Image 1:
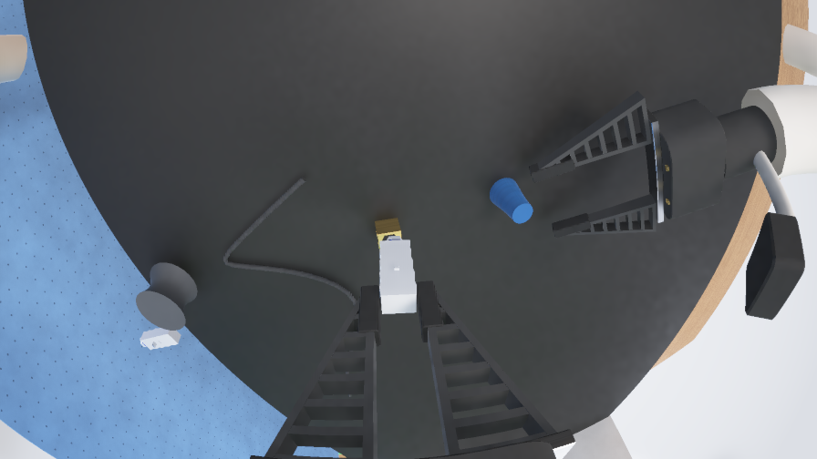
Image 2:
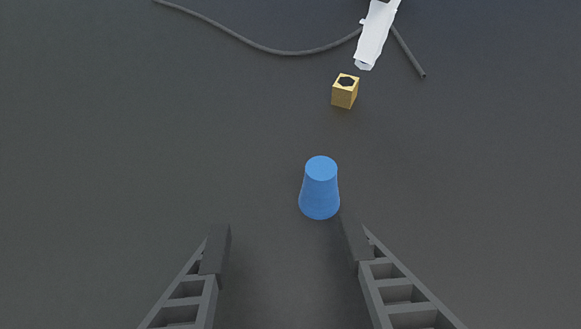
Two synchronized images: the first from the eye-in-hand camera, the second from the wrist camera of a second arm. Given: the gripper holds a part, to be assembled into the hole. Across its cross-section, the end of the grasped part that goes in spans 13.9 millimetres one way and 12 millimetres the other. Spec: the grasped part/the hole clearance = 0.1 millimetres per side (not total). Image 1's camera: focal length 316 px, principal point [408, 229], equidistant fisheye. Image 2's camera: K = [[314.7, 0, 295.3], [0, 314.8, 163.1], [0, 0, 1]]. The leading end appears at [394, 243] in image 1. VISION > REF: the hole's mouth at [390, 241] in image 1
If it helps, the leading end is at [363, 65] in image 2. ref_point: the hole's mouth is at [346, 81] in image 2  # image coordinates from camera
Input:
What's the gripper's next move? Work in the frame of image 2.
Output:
Tilt the part's rear end 8.9° to the left and 3.7° nearer to the camera, pivoting on its leading end. Twist it 4.7° anticlockwise, as seen from its rear end. Move the part 10.9 mm to the left and 4.2 mm further from the camera. Then guide it straight in.

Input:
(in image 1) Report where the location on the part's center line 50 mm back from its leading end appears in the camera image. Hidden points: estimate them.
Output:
[397, 290]

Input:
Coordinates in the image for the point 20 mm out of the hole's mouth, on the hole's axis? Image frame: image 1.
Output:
[394, 259]

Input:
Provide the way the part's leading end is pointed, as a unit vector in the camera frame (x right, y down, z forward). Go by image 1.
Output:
[-0.07, -0.46, 0.89]

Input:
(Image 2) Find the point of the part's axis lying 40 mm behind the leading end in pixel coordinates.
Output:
[384, 6]

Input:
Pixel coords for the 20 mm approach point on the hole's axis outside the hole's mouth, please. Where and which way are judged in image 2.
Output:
[349, 57]

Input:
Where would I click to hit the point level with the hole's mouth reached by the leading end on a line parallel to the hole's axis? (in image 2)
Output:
[360, 86]

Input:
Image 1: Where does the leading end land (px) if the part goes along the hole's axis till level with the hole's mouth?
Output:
[390, 228]
